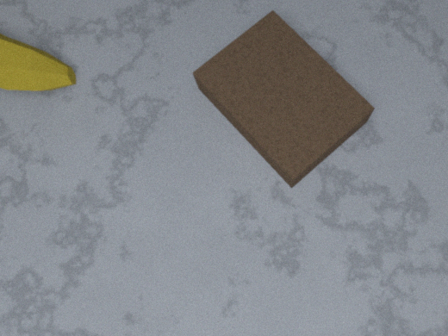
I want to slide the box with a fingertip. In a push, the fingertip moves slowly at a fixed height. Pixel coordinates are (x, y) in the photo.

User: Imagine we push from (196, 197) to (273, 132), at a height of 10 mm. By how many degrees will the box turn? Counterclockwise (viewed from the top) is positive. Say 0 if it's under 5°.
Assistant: 19
